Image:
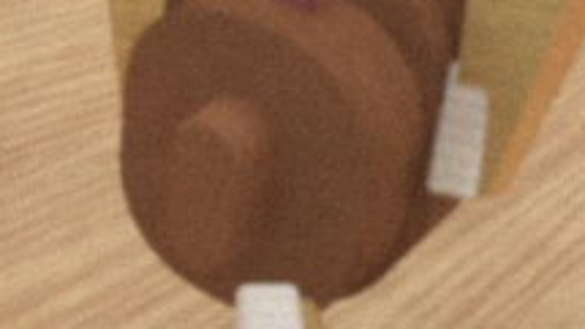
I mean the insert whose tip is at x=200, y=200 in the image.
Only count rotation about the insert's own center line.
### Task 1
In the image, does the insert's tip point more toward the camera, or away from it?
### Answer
Toward
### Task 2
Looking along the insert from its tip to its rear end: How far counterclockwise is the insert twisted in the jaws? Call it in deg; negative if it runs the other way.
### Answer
-14
